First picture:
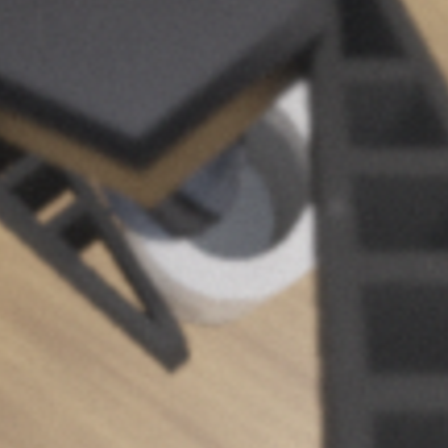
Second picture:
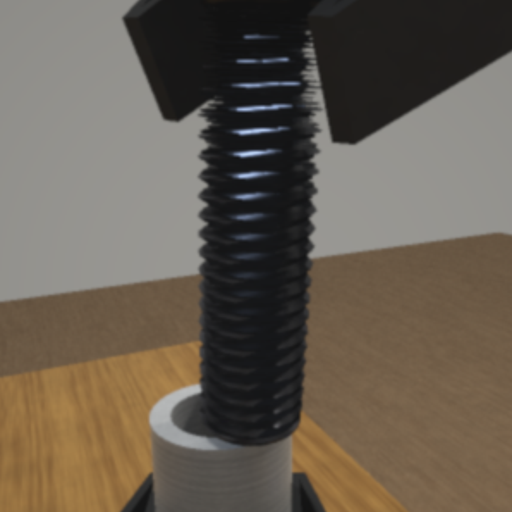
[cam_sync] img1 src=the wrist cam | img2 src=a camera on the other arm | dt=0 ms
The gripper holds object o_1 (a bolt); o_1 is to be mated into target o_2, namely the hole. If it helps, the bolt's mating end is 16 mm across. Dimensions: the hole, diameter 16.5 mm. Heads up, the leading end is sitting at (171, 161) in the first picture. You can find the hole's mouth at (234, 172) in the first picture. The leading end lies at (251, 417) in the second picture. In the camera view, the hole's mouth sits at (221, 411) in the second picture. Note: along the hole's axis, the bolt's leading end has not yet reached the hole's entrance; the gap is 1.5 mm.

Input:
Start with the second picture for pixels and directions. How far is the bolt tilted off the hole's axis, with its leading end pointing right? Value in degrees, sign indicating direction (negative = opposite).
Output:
-2
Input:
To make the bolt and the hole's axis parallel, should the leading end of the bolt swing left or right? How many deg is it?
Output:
Right, 2°
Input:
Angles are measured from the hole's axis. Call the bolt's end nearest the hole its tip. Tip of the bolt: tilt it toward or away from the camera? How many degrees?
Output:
Toward, 6°
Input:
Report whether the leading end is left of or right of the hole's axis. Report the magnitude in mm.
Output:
Right, 5 mm
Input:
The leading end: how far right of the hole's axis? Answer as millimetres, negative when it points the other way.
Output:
5
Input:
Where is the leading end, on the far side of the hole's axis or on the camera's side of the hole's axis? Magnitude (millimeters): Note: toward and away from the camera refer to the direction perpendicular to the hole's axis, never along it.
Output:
Camera's side, 5 mm
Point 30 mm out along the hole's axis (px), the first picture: (262, 122)
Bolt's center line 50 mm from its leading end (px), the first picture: (140, 20)
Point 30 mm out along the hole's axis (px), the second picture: (216, 229)
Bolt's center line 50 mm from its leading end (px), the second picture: (261, 71)
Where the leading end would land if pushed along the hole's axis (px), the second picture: (251, 426)
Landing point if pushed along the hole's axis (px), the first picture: (170, 163)
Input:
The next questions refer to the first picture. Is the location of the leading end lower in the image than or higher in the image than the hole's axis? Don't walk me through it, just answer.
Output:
Higher
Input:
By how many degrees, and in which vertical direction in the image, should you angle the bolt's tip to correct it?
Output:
3° up
